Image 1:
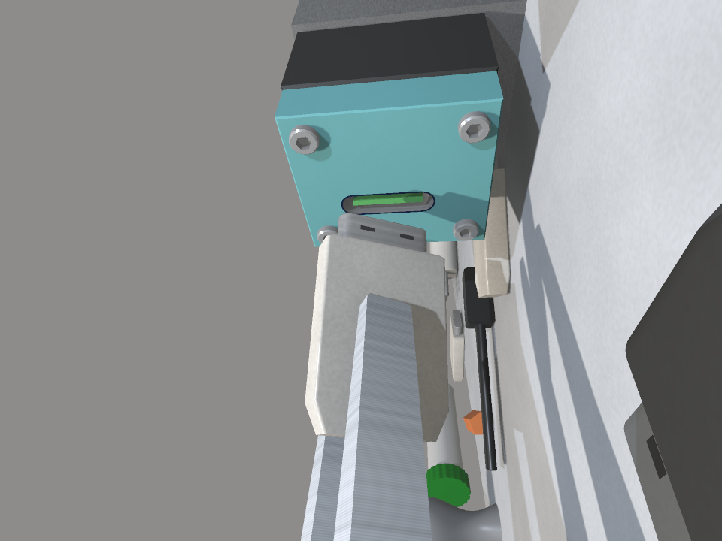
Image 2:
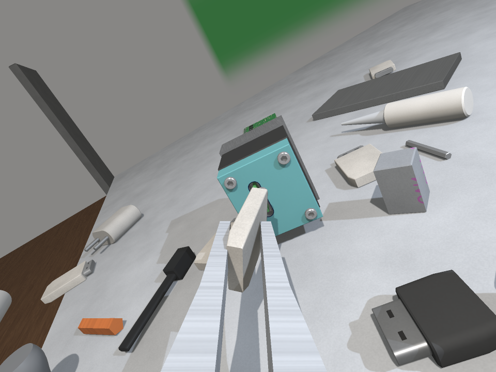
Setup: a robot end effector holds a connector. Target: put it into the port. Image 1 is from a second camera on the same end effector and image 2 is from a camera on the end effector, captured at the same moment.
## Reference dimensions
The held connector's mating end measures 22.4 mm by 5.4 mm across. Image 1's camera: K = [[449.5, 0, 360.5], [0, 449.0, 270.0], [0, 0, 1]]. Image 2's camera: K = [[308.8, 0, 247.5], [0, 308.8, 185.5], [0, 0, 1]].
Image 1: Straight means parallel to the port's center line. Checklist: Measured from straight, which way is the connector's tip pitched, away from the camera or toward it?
The tip is pitched 15° toward the camera.

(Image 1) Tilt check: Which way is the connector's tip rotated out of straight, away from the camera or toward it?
The tip is rotated 15° toward the camera.

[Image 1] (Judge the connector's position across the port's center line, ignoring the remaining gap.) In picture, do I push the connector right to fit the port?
Yes

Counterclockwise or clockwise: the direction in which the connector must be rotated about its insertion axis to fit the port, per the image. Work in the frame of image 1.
counterclockwise

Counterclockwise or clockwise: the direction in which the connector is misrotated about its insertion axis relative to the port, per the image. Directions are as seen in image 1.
clockwise

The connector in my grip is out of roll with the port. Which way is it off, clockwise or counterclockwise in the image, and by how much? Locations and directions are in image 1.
Clockwise, by 28°.

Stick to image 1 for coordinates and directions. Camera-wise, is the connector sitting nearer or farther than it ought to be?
nearer

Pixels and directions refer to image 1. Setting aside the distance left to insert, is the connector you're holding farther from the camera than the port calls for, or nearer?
Nearer
